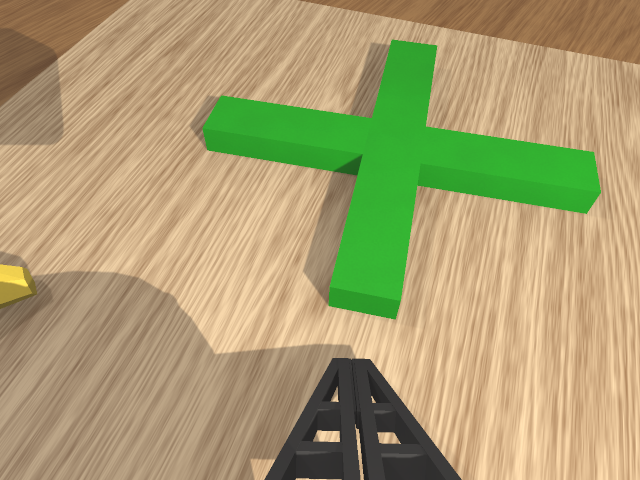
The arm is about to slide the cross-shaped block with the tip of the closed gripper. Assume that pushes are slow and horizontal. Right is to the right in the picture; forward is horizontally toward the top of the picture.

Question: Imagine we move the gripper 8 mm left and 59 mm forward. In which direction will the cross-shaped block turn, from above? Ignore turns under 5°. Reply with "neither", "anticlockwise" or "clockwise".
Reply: clockwise

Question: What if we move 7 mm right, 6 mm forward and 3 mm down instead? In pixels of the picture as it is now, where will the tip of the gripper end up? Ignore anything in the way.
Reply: [372, 352]

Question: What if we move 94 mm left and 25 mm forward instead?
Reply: [75, 295]
